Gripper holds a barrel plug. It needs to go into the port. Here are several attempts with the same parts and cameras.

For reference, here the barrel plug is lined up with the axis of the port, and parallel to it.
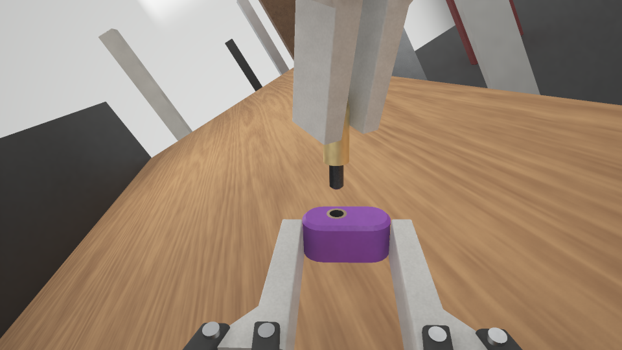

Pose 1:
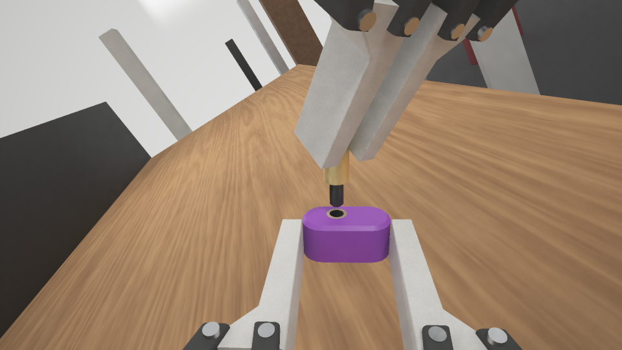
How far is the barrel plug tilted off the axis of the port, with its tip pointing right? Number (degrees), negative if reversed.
0
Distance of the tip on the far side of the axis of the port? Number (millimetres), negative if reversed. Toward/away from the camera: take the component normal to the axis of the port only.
0.0

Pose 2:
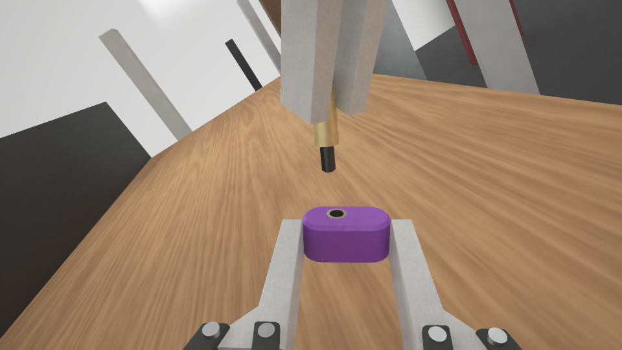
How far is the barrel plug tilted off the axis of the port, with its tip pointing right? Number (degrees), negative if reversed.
4
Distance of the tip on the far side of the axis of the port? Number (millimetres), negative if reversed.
3.8

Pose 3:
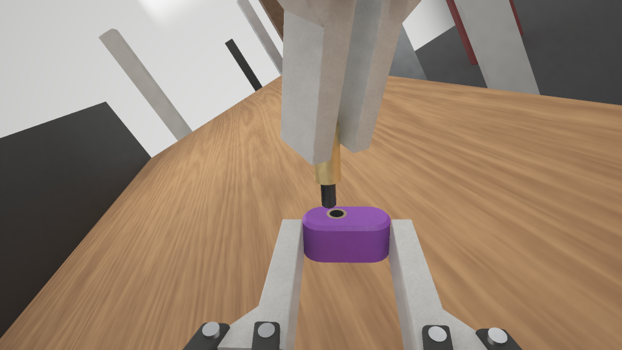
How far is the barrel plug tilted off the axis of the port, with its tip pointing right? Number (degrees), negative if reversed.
2
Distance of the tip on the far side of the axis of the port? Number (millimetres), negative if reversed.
-7.5

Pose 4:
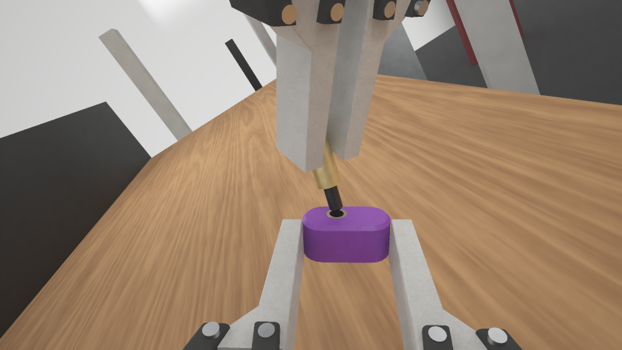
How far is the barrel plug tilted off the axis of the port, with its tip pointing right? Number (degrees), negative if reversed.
15
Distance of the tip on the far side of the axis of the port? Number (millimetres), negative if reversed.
0.1

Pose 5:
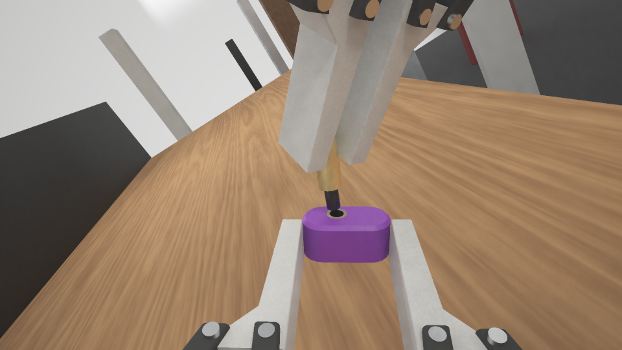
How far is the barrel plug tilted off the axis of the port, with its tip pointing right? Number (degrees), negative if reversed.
7
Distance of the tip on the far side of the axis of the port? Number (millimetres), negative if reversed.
-0.3

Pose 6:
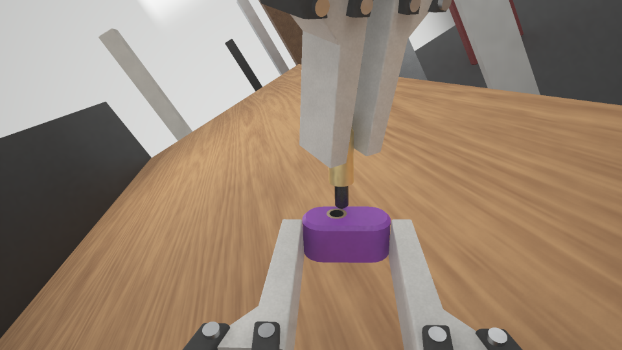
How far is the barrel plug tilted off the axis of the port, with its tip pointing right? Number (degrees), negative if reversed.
1
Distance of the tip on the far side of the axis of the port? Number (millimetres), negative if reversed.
3.3

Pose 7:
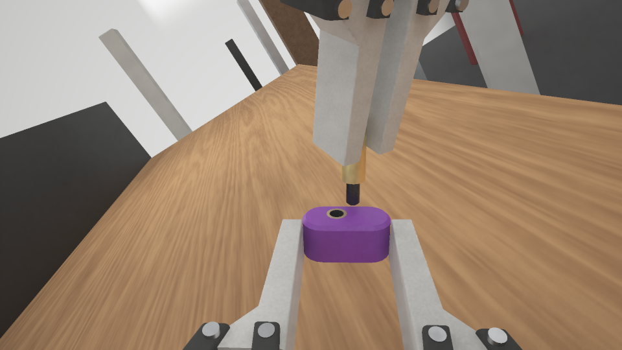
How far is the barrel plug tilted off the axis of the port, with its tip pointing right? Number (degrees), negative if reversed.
0
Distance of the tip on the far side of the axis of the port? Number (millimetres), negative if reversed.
5.6
